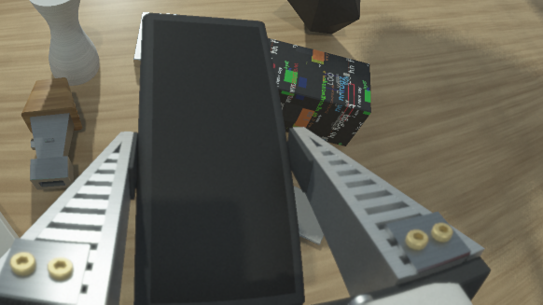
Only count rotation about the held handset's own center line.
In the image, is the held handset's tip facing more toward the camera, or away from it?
away

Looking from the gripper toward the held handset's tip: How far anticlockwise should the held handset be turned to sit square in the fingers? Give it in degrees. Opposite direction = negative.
+7

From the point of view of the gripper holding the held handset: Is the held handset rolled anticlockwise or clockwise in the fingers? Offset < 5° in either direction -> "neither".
clockwise
